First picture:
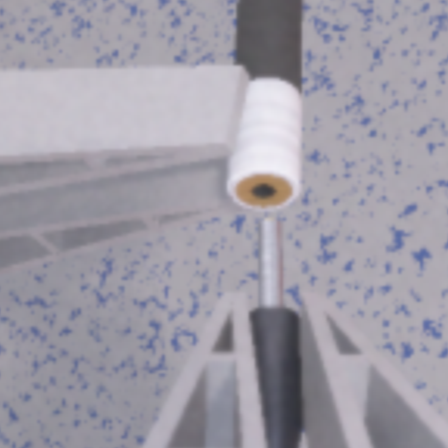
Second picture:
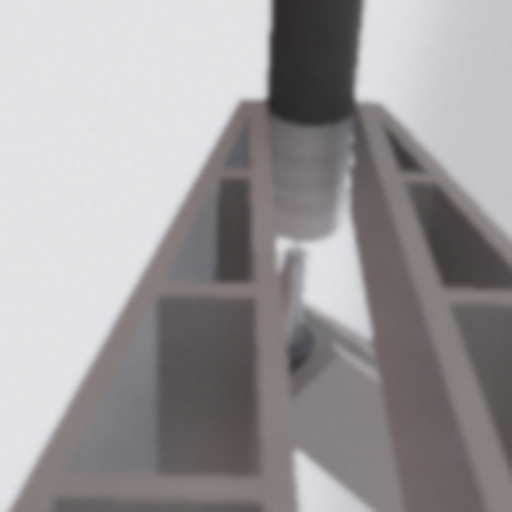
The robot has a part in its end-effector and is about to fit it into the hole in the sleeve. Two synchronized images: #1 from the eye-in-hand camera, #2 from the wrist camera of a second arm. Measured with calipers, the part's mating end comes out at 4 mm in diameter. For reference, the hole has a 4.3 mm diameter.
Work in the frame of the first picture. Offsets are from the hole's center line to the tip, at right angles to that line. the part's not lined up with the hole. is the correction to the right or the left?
to the left
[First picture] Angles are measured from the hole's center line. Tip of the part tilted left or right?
Left
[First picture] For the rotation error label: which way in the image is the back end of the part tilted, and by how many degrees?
Right, 2.6°
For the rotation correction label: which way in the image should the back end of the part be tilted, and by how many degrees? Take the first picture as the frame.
Left, 2.6°
